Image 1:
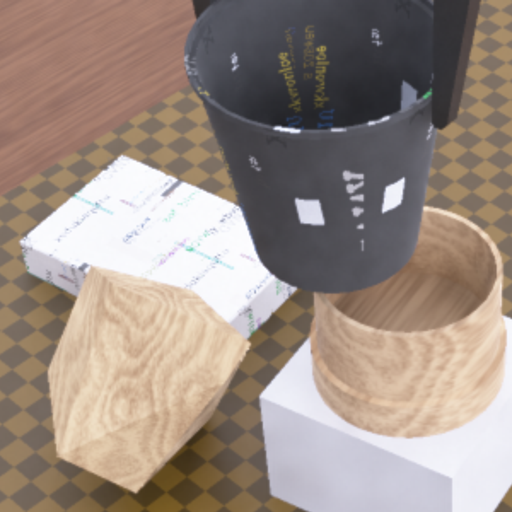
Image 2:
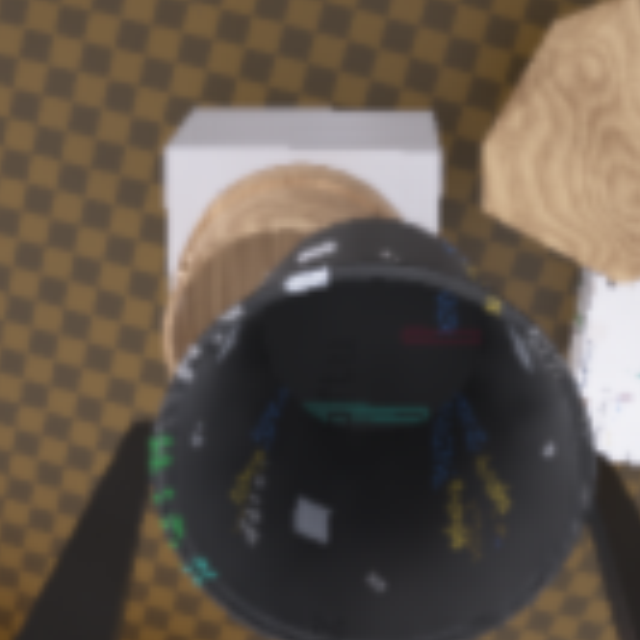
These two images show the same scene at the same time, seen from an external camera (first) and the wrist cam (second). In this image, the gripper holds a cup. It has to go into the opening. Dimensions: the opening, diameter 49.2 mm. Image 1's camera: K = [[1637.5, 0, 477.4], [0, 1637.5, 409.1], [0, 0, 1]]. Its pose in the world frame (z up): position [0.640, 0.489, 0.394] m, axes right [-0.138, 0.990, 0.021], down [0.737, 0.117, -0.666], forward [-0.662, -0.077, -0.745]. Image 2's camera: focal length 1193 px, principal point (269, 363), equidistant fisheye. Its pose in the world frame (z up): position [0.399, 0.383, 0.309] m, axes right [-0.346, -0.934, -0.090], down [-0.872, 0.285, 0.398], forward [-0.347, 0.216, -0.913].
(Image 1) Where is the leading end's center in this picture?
(336, 235)

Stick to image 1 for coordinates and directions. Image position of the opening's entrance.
(407, 268)

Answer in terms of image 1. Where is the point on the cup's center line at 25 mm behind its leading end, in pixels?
(330, 164)

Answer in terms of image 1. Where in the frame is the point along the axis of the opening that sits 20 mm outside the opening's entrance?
(406, 213)

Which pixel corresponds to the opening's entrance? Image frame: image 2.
(289, 343)

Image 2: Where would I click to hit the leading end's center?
(373, 328)

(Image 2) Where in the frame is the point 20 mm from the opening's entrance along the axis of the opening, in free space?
(281, 384)

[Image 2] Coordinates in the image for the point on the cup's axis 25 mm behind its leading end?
(373, 379)

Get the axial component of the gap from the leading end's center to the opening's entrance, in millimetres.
11.4

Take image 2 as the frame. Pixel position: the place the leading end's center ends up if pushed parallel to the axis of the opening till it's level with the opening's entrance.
(374, 307)

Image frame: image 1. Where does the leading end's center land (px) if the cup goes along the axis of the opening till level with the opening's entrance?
(337, 266)

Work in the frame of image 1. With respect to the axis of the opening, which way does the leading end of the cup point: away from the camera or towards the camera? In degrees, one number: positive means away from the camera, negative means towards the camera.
1

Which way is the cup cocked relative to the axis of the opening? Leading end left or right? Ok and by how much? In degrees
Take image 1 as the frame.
1° right
